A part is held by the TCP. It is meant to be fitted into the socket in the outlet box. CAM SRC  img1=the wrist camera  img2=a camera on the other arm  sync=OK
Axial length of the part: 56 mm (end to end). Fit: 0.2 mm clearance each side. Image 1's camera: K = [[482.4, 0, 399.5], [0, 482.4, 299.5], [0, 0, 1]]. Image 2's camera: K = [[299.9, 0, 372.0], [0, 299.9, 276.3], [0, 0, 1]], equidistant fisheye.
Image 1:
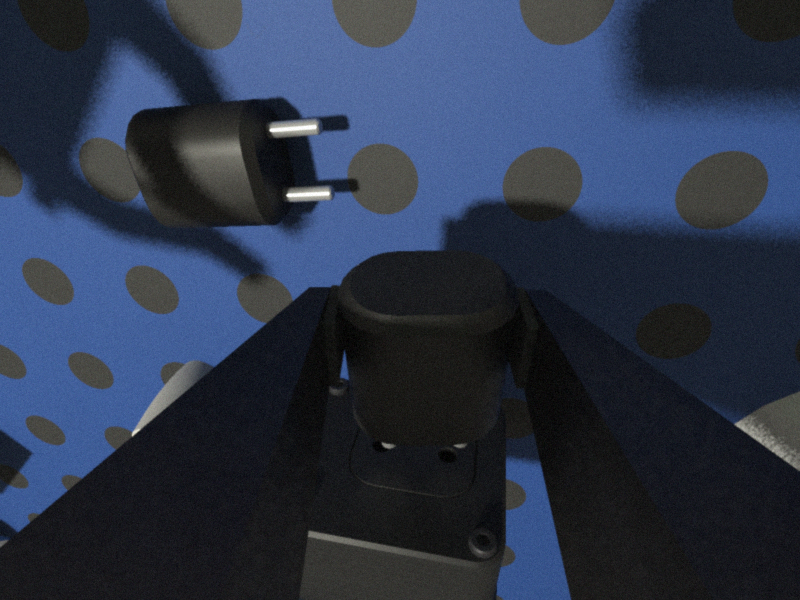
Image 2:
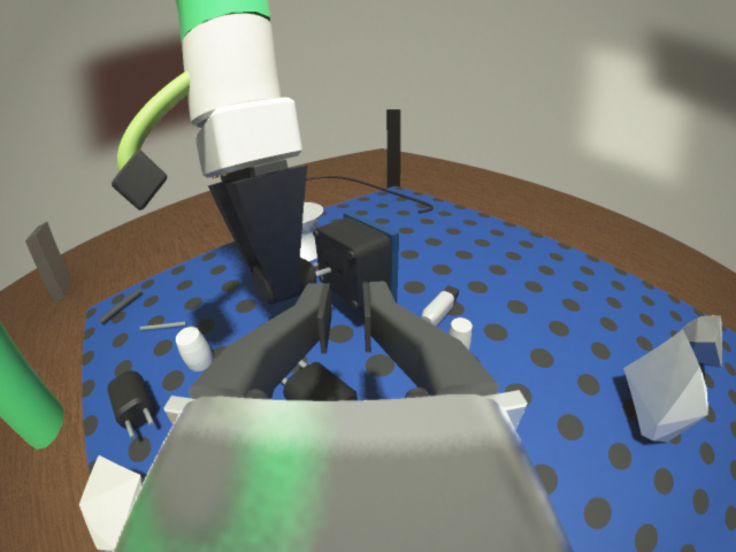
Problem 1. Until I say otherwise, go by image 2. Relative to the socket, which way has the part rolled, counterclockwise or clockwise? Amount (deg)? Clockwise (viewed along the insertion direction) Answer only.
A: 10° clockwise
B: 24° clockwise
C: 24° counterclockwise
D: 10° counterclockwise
D

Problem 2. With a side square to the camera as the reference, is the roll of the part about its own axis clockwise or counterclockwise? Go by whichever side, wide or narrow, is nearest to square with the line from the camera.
clockwise

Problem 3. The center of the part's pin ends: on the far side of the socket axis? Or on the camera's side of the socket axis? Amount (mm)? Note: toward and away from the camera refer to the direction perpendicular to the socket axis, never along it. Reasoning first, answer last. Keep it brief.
Image 2: tip at (323, 267), socket at (332, 268)
Image 1: tip at (424, 442), socket at (414, 449)
Let g be the gap along the axis, d the offset away from image 2's camera, and s the offset downward in image 2
s ≈ -4.0 mm
In image 2 it looks 6.7 mm out along the axis: 0.9 g + 0.44 d = 6.7
In image 1 it looks 2.7 mm across the axis (right is positive): 0.88 d - 0.47 s = 2.7
Solving: g = 7.0 mm, d = 0.9 mm
Answer: 0.9 mm to the far side

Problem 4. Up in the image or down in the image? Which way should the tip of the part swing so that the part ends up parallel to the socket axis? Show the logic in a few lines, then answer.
Tip at (323, 267)
50 mm back along its center line: (266, 284)
If it were straight, that would be at (267, 292)
The difference has a component of 7.4 px up in the image
At about 1.36 px/mm, that's 7.4 / 1.36 = 5.4 mm
Its tail end leans asin(5.4 / 50) = 6° that way, so its tip points down in the image
Answer: up

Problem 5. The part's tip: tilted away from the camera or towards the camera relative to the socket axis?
away

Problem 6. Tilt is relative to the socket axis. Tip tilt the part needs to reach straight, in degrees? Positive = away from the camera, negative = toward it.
-5°
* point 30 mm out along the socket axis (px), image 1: (418, 369)
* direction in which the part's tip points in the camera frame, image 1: [0.02, 0.76, 0.65]
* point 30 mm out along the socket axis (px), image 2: (301, 282)
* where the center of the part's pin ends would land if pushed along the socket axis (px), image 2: (330, 264)
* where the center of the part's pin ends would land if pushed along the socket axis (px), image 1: (423, 459)

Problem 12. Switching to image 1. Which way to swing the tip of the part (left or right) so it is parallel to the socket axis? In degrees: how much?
1° left
